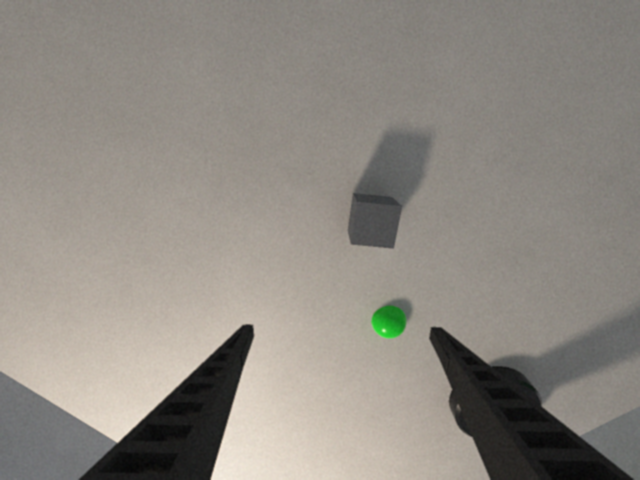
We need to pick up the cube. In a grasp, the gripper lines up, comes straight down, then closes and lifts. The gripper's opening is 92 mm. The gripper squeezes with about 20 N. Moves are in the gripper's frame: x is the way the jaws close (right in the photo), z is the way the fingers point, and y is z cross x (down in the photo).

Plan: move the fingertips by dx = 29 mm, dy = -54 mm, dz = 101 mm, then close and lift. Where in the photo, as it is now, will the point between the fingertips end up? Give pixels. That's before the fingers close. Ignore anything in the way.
(373, 192)

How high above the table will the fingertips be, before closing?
19 mm

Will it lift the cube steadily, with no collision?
No.
